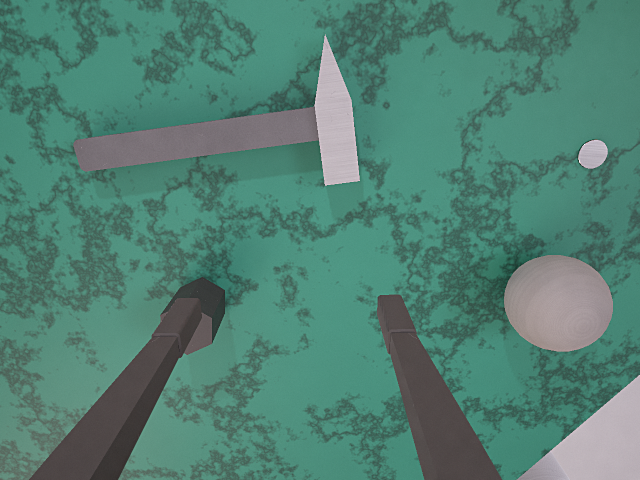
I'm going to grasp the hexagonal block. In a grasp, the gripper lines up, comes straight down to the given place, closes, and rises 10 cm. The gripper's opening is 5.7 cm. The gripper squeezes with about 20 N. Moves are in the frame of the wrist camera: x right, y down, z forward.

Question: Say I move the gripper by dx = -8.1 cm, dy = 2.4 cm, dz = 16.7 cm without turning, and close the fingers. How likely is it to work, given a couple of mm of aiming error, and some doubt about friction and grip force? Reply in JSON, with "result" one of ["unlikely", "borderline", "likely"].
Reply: {"result": "borderline"}

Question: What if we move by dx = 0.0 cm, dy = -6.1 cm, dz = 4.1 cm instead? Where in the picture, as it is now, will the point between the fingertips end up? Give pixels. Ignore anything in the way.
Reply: (296, 146)

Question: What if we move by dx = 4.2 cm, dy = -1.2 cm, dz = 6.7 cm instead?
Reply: (387, 261)

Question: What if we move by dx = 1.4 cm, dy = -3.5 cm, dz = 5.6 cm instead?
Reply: (329, 211)

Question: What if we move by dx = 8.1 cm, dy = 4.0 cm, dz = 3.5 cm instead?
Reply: (495, 391)

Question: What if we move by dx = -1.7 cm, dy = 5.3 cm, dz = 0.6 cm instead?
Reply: (241, 459)

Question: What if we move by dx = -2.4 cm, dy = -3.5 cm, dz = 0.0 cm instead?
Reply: (214, 200)

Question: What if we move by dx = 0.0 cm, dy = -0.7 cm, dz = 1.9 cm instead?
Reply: (293, 279)

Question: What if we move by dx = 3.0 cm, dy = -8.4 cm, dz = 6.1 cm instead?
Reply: (362, 105)
